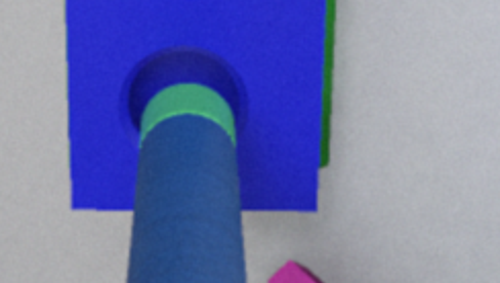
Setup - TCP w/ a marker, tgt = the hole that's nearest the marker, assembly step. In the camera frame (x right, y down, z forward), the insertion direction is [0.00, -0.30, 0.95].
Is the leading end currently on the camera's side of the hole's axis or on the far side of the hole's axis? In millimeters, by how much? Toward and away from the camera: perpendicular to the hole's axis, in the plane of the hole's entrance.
camera's side, 1.8 mm
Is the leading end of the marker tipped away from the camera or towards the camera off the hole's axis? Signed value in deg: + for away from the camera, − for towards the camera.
-0.1
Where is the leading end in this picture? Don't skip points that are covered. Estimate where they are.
[187, 124]
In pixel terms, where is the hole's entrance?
[183, 107]
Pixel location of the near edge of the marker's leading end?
[187, 87]
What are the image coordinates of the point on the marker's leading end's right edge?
[228, 125]
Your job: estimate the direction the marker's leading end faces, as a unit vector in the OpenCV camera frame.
[0.00, -0.30, 0.95]
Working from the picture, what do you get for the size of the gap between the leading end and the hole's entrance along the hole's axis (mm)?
12.6 mm
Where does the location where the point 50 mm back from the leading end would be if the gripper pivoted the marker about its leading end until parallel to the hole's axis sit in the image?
[187, 265]
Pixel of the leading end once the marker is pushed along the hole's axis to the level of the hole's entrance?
[187, 98]
